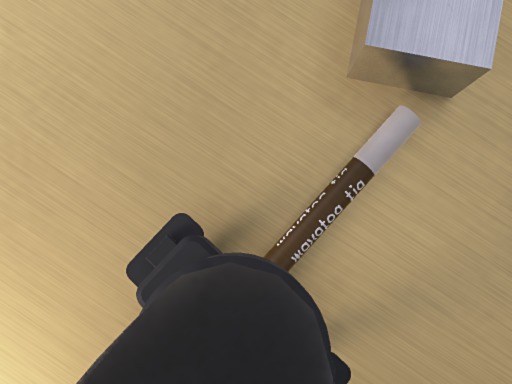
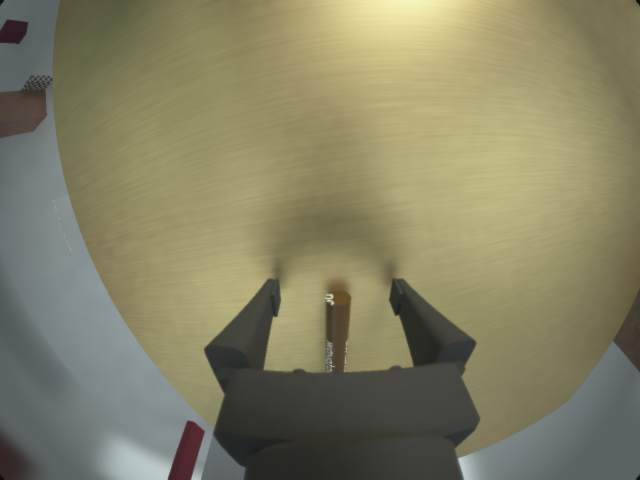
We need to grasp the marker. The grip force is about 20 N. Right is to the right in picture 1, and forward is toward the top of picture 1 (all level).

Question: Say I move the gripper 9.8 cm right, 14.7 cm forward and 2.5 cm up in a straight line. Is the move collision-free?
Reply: No
